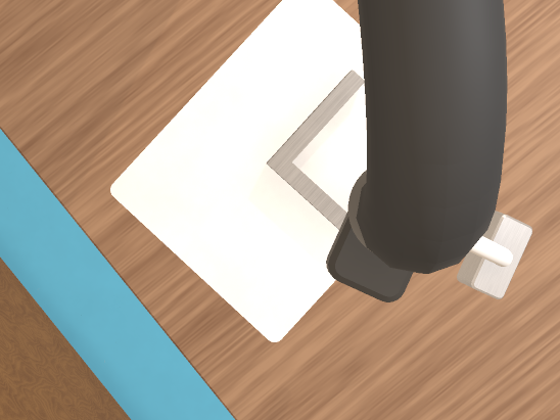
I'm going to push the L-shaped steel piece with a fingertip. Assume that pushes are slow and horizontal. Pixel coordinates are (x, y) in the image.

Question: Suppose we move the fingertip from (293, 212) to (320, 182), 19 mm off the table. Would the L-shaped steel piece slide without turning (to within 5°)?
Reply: No
